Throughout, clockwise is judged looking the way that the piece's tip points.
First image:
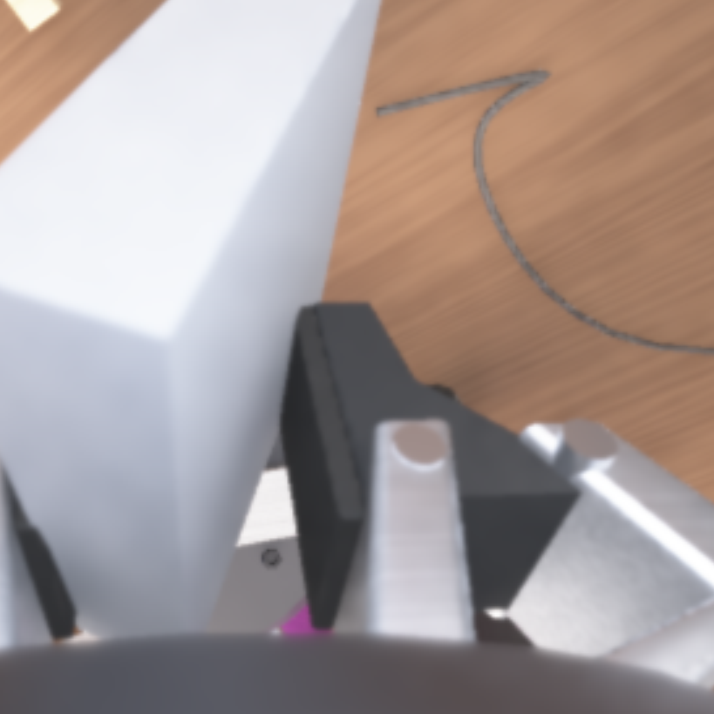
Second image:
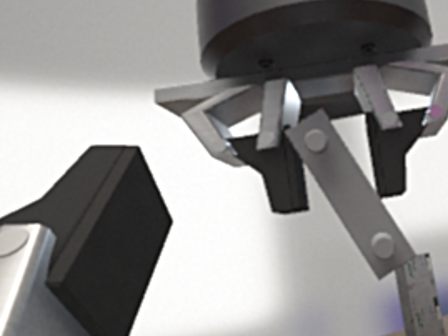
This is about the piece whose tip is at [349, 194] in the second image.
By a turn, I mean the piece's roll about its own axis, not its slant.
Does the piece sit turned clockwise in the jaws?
yes

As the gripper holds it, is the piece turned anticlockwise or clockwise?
clockwise

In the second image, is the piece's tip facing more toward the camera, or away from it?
toward
